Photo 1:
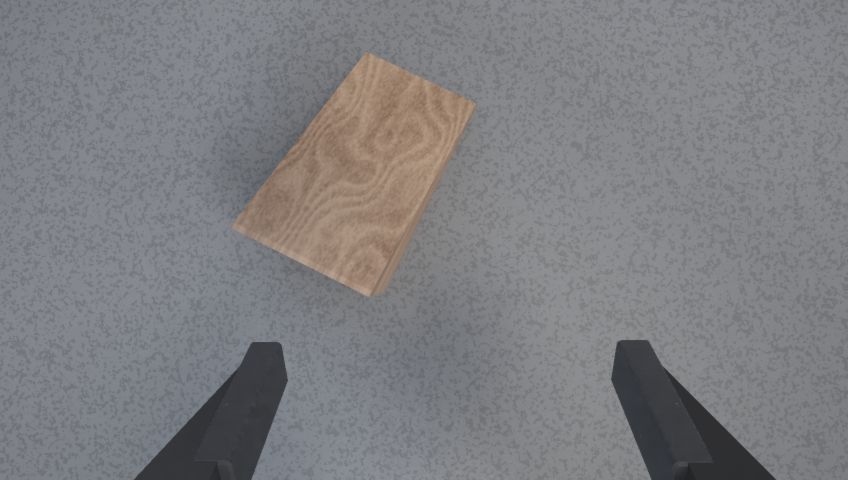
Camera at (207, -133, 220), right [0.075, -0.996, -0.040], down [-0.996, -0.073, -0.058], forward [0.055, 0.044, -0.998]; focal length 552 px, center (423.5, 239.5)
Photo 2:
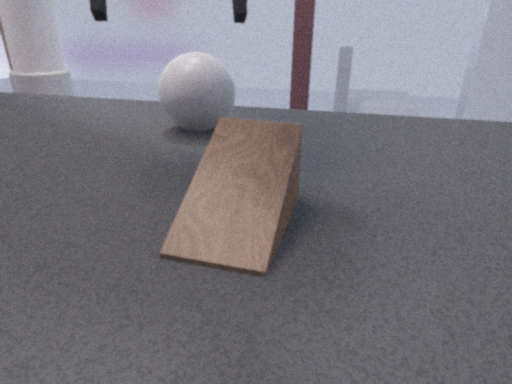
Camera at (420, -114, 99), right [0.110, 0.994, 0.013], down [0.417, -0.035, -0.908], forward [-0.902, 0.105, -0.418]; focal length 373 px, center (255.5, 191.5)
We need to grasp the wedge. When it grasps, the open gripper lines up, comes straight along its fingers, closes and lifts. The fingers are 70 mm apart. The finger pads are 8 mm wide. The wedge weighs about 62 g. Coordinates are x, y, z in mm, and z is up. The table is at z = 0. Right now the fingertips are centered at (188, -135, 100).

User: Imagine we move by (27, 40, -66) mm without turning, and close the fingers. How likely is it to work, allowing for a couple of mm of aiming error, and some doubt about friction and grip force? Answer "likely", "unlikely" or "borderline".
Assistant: likely

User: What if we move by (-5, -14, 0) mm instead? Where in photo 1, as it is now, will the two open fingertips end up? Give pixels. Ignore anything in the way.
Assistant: (347, 391) and (679, 390)

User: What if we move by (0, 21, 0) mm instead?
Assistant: (192, 353) and (515, 352)

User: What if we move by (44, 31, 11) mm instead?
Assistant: (138, 141) and (483, 134)
